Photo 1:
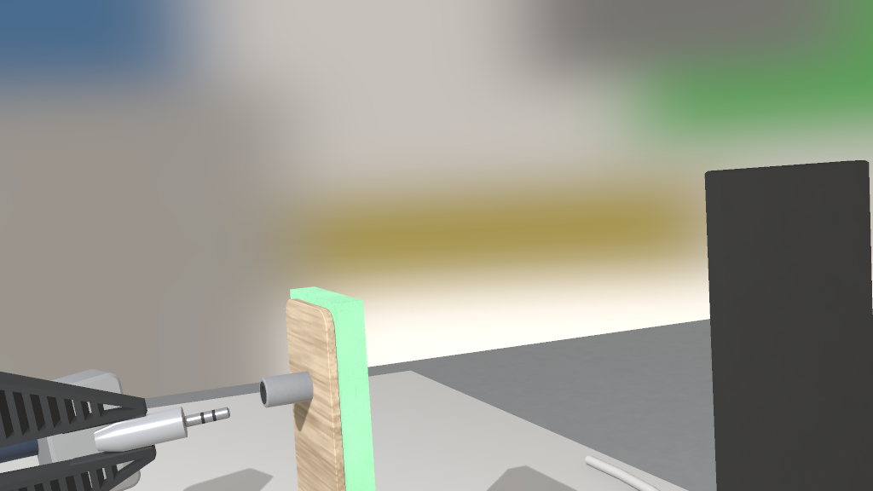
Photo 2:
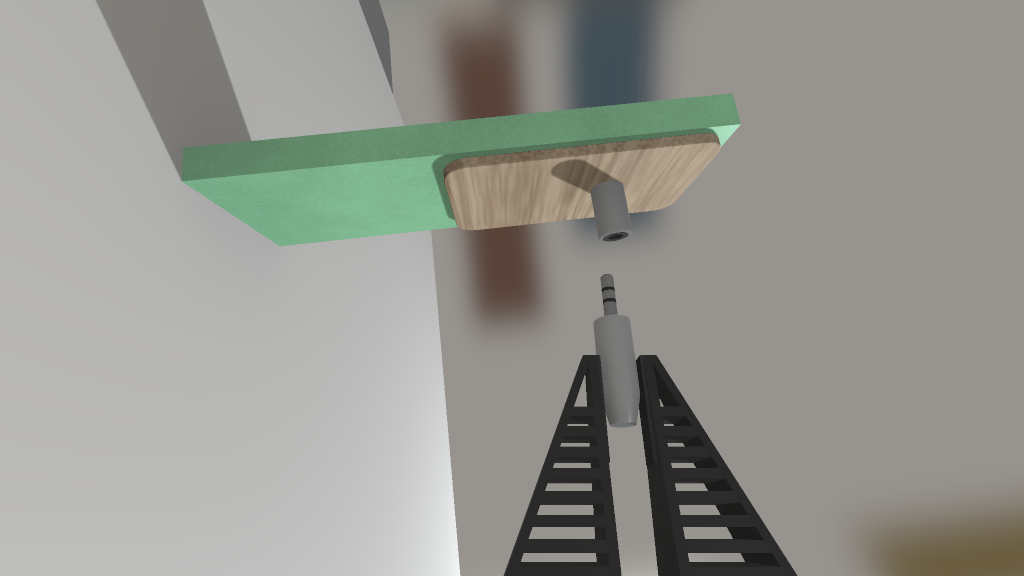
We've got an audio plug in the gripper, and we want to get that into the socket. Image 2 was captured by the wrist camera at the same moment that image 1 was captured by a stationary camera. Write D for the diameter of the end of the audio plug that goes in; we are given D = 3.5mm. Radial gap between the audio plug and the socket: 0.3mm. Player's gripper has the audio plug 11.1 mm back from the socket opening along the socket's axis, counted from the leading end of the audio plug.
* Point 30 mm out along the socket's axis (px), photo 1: (167, 407)
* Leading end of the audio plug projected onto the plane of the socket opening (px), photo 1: (264, 406)
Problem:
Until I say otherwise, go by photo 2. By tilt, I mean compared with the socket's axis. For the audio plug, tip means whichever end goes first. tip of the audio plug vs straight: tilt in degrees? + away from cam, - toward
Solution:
+16°
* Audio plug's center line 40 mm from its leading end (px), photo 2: (622, 422)
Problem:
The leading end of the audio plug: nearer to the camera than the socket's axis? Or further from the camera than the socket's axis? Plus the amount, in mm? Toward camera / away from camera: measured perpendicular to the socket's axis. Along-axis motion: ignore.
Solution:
Nearer, 1 mm
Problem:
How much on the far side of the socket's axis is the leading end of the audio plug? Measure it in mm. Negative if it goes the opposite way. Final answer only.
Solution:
-1
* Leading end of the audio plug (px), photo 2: (606, 275)
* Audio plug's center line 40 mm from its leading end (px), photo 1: (98, 440)
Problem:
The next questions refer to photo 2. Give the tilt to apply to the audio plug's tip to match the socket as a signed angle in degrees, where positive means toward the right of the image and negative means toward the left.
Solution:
-3°
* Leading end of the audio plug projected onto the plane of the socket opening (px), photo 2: (600, 238)
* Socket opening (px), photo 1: (263, 392)
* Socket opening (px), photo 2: (615, 236)
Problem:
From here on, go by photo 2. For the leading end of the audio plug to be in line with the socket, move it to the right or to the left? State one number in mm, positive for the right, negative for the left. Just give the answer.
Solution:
+4
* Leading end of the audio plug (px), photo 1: (229, 412)
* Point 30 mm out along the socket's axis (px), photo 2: (634, 341)
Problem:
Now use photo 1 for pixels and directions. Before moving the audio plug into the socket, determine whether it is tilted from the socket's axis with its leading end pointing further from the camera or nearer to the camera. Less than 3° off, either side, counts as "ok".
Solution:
Nearer
